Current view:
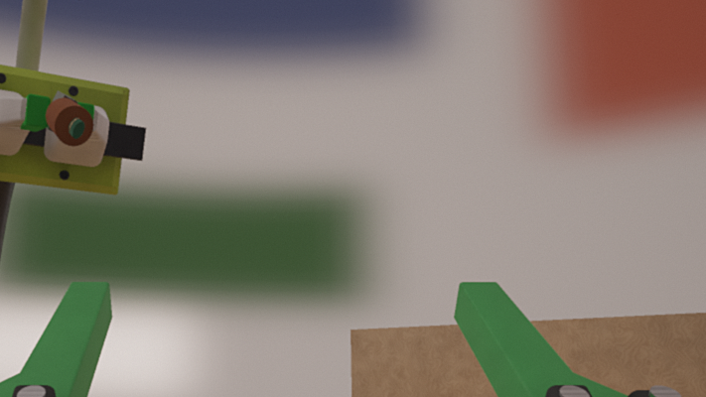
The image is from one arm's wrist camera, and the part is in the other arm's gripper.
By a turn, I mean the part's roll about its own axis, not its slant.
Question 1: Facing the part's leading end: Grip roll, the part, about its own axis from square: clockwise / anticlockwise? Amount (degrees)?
clockwise, 18°
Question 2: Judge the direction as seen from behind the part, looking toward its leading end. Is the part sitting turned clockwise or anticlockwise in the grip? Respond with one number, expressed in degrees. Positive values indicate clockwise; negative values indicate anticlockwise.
-18
